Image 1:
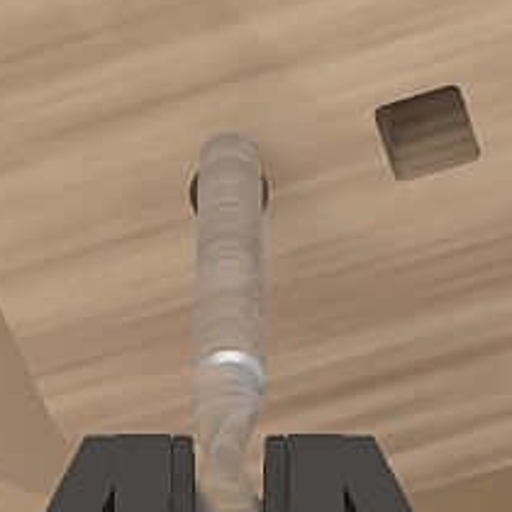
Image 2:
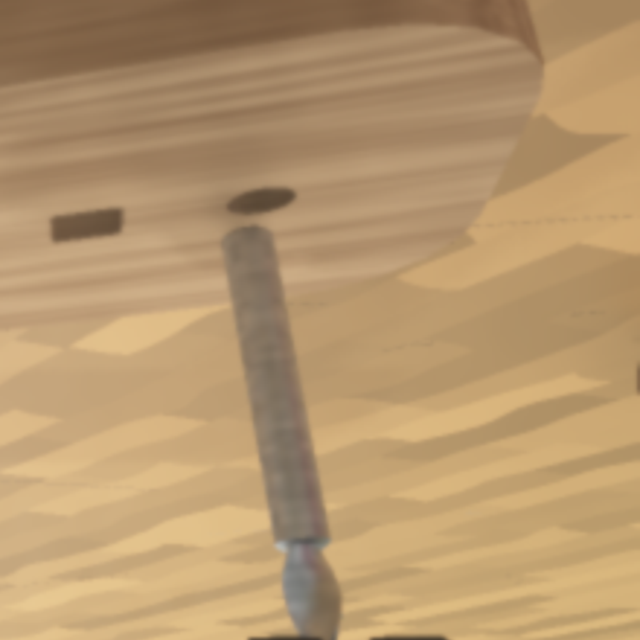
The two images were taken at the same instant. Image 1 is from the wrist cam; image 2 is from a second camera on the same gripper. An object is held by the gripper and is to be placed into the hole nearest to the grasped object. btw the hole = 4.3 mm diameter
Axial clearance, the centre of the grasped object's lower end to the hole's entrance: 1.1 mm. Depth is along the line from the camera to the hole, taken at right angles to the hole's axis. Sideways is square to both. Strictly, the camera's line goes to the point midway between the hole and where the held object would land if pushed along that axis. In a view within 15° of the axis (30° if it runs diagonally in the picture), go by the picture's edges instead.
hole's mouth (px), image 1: (229, 194)
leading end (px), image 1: (229, 157)
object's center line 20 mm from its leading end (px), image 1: (229, 358)
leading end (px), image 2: (245, 233)
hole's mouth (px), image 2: (261, 201)
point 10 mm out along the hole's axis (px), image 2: (287, 338)
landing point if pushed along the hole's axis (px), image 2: (243, 218)
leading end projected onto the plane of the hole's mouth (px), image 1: (229, 147)
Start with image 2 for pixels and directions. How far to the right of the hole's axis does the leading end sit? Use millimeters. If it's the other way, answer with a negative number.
-1.3
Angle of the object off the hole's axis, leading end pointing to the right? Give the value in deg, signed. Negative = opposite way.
0
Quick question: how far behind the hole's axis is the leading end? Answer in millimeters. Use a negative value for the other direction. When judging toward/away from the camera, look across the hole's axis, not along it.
2.5
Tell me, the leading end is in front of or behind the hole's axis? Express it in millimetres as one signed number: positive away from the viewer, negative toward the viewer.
2.5
